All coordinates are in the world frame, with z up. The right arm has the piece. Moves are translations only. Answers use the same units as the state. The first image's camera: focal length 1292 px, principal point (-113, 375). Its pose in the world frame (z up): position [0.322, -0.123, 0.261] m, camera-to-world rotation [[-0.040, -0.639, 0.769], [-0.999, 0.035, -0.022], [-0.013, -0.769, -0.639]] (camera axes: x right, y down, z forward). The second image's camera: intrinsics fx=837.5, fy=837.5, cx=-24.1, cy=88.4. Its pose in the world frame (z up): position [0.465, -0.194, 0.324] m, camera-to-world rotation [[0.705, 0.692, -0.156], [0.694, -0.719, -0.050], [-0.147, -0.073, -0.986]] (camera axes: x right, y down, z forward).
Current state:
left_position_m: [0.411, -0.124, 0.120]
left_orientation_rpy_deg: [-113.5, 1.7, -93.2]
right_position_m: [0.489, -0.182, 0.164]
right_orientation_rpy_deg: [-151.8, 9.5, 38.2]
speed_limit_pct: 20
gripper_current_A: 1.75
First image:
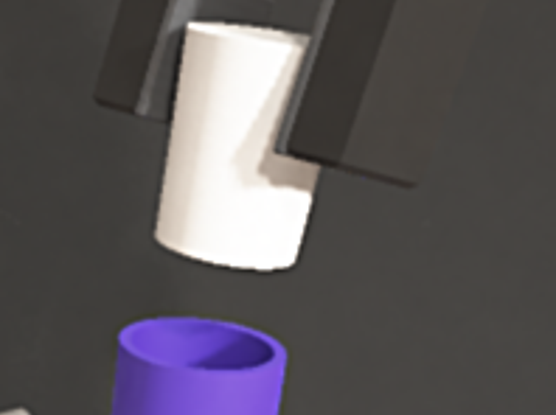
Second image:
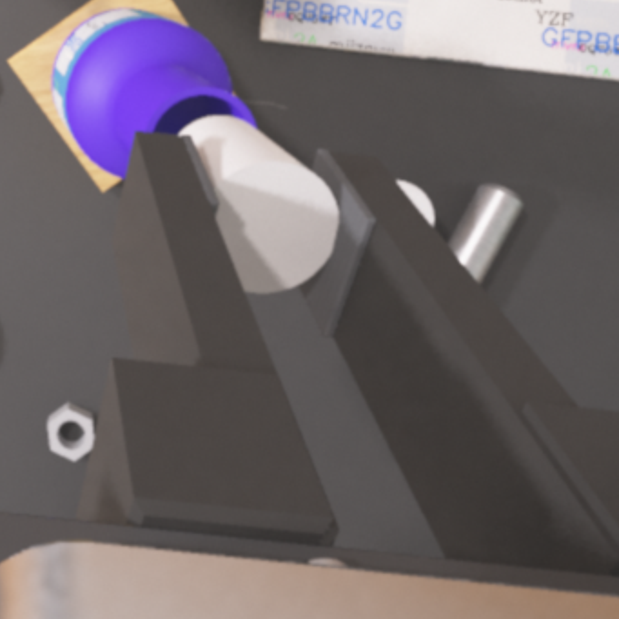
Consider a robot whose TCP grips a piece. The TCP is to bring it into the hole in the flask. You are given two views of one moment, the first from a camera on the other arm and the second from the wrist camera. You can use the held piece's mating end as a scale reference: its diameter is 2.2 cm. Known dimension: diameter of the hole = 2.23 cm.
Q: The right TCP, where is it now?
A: [0.489, -0.182, 0.164]
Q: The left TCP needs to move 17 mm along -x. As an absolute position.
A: [0.394, -0.124, 0.120]
